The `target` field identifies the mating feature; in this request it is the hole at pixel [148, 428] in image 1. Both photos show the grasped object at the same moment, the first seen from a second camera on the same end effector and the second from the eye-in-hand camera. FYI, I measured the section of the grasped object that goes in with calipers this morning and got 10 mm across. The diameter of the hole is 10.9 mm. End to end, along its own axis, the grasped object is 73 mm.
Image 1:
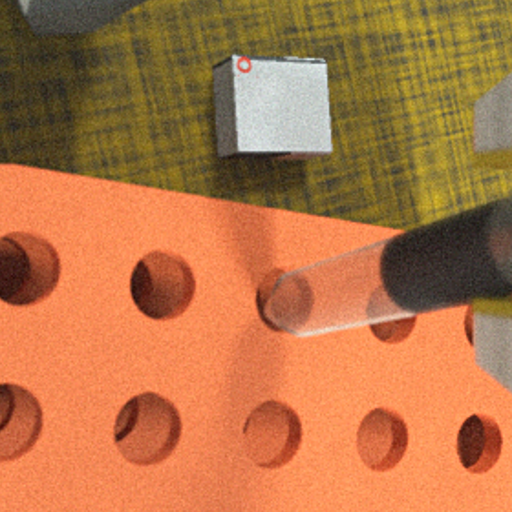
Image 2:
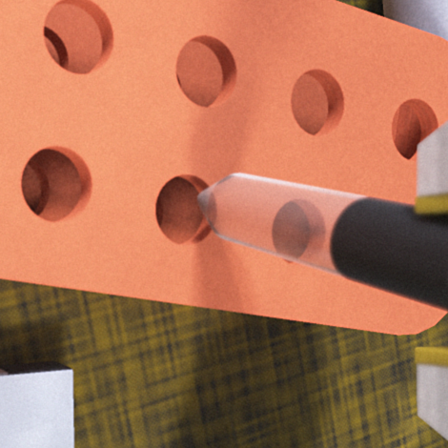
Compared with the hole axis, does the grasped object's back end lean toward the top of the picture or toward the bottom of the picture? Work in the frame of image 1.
up
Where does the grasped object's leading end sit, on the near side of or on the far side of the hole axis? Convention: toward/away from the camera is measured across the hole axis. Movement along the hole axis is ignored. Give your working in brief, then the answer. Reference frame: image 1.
Image 1: tip at [271, 311], hole at [148, 428]
Image 2: tip at [204, 199], hole at [318, 102]
Let g be the gap along the axis, d the offset away from image 1's camera, and s the offset downward in image 1
s ≈ -21.6 mm
In image 1 it looks 10.7 mm out along the axis: 0.41 g + 0.89 d + 0.19 s = 10.7
In image 2 it looks -19.1 mm out along the axis: 0.63 g - 0.68 d + 0.38 s = -19.1
Solving: g = 0.4 mm, d = 16.4 mm
Answer: far side
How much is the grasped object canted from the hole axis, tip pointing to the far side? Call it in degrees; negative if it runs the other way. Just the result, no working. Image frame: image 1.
4
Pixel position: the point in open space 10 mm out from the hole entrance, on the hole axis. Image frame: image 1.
[175, 440]
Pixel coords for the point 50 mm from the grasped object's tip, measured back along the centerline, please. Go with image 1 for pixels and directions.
[501, 249]
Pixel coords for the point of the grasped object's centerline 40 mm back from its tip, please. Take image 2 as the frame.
[389, 246]
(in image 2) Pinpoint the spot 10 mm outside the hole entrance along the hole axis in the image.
[359, 93]
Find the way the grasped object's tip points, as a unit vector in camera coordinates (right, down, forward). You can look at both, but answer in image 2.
[-0.42, -0.22, 0.88]
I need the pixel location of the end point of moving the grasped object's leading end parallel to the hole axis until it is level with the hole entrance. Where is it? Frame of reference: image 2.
[202, 199]
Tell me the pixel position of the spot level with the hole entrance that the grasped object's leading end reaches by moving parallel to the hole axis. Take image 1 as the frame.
[270, 311]
